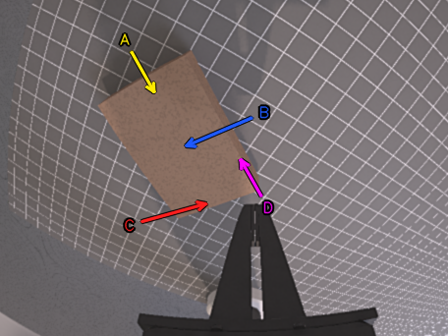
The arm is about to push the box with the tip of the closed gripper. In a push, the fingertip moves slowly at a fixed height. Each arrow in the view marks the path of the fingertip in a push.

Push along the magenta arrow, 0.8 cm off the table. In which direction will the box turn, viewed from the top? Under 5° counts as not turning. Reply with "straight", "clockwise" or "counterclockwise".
counterclockwise
